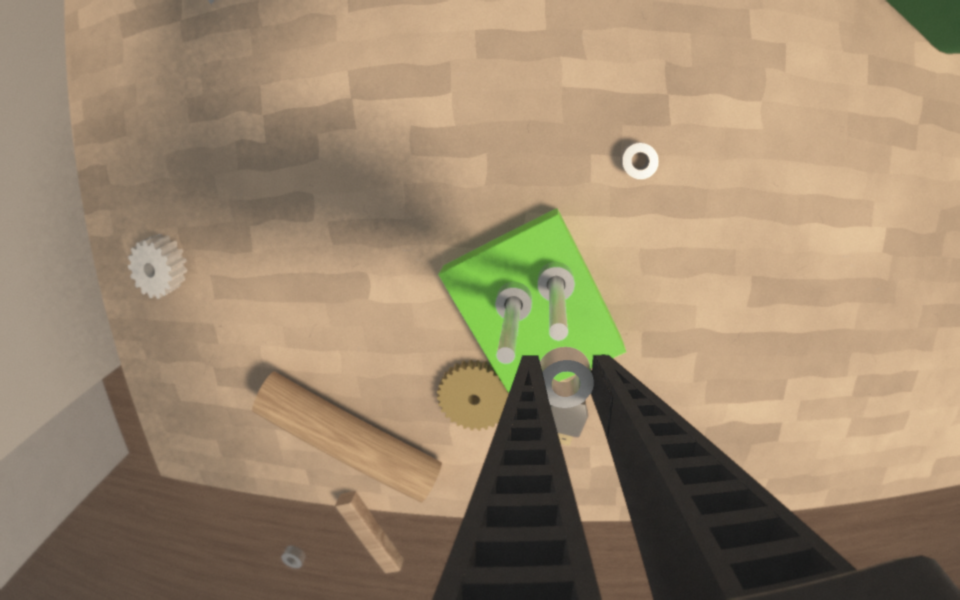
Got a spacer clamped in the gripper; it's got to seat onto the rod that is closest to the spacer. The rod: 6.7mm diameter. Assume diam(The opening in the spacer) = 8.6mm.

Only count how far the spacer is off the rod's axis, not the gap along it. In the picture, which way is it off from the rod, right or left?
right
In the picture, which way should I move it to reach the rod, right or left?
left
